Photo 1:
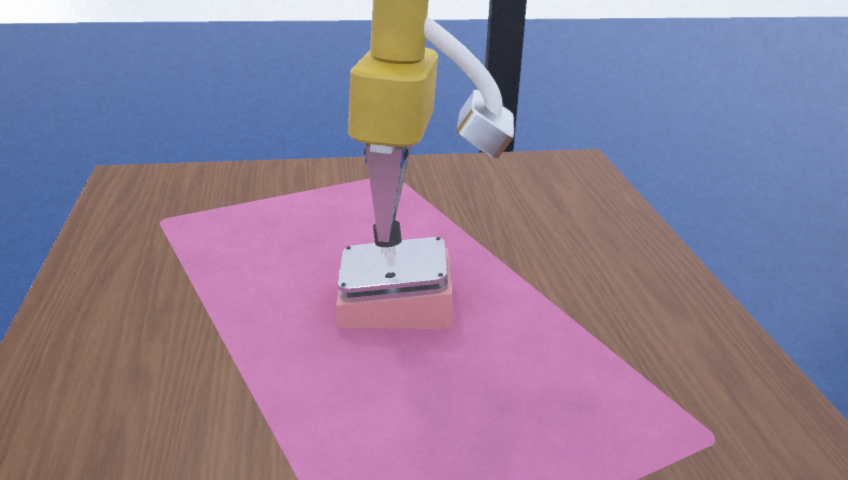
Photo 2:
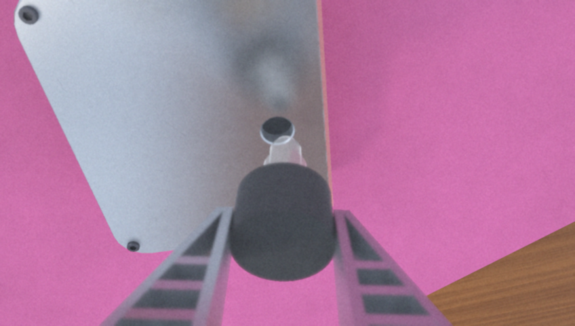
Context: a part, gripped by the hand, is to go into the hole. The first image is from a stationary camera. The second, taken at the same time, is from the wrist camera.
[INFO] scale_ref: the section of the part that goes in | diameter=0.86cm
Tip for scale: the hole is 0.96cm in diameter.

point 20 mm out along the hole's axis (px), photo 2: [282, 173]
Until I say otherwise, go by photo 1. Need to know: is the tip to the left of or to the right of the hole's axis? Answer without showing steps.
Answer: right
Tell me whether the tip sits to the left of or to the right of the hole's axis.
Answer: right
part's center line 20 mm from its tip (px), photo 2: [284, 192]
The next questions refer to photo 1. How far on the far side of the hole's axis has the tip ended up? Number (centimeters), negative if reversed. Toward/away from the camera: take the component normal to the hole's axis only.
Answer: -0.22
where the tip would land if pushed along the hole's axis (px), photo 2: [283, 123]
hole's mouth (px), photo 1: [390, 275]
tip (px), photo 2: [285, 144]
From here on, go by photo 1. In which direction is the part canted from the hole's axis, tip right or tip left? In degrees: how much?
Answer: 1° left
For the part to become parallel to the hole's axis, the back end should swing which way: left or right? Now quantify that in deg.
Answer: 1° left
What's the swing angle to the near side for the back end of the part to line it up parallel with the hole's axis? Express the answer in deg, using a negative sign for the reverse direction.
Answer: 5
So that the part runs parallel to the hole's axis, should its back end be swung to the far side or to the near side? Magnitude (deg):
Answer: 5° to the near side
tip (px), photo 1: [391, 265]
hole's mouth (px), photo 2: [277, 131]
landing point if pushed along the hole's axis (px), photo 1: [393, 275]
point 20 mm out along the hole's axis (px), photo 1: [387, 255]
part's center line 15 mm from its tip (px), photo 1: [389, 249]
